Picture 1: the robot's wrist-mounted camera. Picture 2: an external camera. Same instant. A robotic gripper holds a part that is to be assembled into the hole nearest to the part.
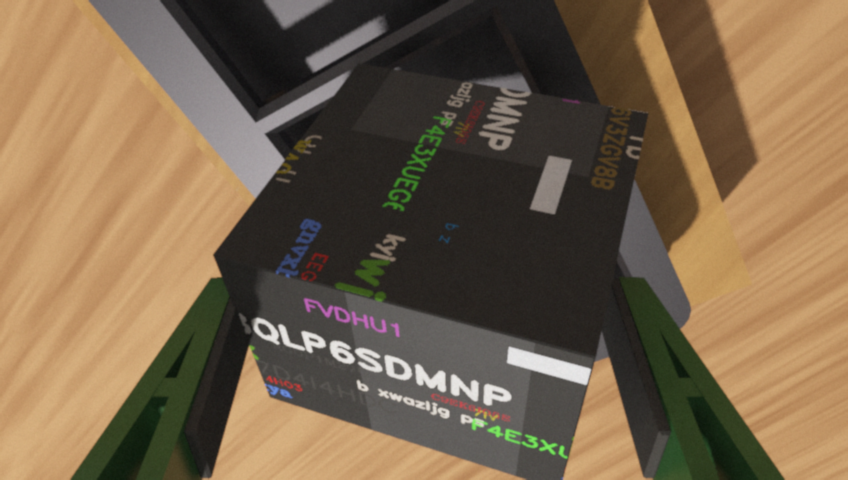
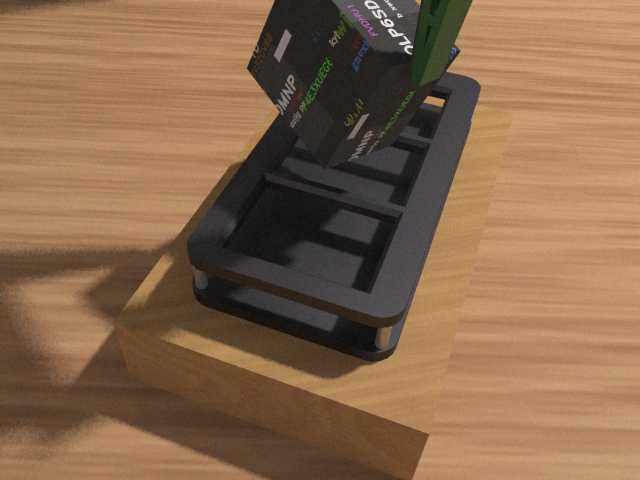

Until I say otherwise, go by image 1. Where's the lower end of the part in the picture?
(491, 168)
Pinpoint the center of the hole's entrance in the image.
(424, 153)
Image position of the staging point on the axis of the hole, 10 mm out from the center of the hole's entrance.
(423, 173)
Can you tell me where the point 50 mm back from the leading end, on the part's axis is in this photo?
(410, 355)
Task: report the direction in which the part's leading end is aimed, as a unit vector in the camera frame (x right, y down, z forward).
[0.34, -0.69, 0.64]
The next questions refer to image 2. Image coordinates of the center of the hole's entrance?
(351, 155)
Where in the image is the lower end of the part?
(320, 108)
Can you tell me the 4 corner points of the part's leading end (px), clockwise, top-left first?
(246, 69), (317, 55), (391, 146), (323, 169)
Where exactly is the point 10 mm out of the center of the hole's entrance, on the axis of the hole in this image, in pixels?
(353, 137)
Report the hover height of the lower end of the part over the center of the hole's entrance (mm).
20.0 mm
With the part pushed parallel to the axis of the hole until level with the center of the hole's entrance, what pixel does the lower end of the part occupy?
(317, 145)
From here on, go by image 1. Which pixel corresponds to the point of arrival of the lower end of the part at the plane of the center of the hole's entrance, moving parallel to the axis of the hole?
(486, 126)
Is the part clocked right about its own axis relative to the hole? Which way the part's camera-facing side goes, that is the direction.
yes
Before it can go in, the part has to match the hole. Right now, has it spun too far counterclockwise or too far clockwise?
clockwise
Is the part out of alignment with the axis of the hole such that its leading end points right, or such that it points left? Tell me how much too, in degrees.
right, 19°
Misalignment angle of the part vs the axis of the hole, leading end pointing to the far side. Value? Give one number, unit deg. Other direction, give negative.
-10
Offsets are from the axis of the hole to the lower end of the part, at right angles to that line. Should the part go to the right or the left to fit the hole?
It should go to the left.
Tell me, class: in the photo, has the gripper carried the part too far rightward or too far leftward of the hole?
It has carried it too far rightward.
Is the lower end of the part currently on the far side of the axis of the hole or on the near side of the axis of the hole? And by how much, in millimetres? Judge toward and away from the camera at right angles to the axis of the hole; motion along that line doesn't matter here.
near side, 6.6 mm
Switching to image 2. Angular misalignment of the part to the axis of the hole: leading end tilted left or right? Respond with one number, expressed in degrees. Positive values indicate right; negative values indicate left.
-21
